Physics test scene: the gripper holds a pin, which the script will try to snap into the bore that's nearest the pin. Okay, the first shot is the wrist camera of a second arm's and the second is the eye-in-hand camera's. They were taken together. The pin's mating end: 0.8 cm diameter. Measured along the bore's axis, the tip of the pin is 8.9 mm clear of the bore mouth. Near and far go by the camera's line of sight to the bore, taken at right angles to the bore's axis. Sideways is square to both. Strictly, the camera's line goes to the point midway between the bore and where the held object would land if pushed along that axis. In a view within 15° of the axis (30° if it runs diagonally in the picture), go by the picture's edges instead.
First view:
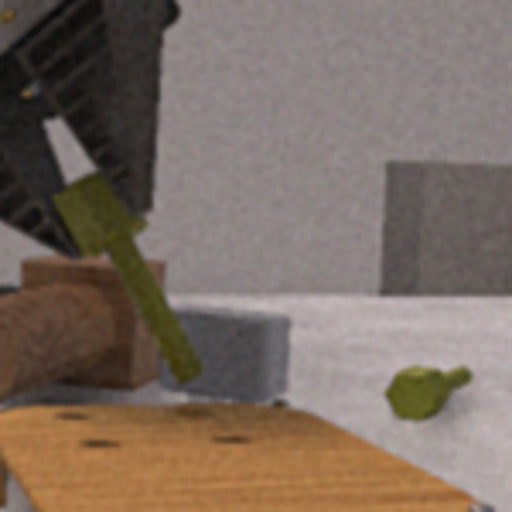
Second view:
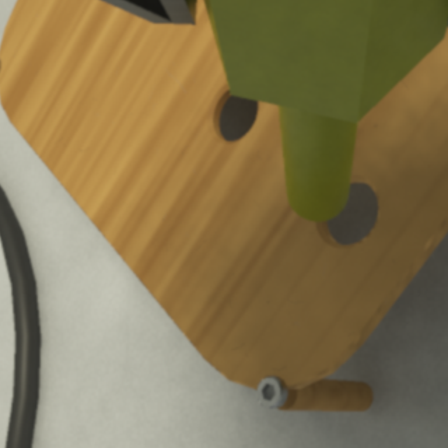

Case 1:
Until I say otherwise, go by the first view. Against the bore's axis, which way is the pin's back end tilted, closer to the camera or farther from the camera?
farther
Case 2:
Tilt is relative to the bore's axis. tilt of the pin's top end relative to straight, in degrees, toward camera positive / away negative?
-15°
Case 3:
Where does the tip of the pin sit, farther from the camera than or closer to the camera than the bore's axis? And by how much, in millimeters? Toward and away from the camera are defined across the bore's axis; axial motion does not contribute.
0.2 mm farther
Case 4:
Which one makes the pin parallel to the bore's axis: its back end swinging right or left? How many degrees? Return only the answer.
31° right
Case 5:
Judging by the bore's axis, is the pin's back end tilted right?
no
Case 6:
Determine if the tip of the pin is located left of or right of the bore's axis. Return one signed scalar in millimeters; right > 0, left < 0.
-1.1
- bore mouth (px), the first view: [195, 413]
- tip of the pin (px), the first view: [192, 378]
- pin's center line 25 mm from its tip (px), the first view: [145, 293]
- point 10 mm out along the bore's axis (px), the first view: [196, 374]
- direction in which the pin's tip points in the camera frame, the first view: [0.47, 0.86, -0.17]
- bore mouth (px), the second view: [346, 211]
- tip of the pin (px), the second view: [317, 192]
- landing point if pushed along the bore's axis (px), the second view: [353, 207]
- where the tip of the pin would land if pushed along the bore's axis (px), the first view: [190, 413]
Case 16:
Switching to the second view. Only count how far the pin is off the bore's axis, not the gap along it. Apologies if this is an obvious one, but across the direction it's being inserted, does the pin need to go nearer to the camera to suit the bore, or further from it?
further
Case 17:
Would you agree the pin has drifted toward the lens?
Yes
